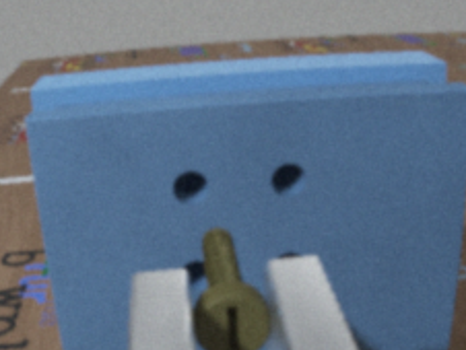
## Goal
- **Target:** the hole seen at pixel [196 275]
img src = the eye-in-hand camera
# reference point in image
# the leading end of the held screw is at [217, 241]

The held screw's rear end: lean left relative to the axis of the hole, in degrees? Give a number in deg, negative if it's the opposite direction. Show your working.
Tip at [217, 241]
30 mm back along its center line: [231, 320]
If it were straight, that would be at [234, 326]
The difference has a component of 2.4 px left
At about 6.72 px/mm, that's 2.4 / 6.72 = 0.4 mm
Its rear end leans asin(0.4 / 30) = 1° that way, so its tip points right
So: 1
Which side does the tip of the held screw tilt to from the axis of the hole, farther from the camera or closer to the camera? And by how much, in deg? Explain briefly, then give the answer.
If it were straight, the held screw would be seen about 26° from end-on
It's seen about 23° from end-on
Its rear end leans 26 - 23 = 3° closer to the camera, so its tip points farther from the camera
So: Farther, 3°
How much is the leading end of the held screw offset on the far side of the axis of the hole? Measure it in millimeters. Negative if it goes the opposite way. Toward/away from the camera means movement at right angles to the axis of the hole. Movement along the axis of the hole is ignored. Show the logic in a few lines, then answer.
Tip at [217, 241], hole at [196, 275]
Gap along the axis ≈ 15.5 mm
Pushed straight in, it lands at [210, 210]
Its miss has a component of 62.5 px closer to the camera
Scale that way ≈ 4.21 px/mm
Offset = 62.5 / 4.21 = 14.8 mm
So: -14.8
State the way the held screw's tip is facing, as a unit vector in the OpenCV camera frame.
[-0.01, -0.34, 0.94]
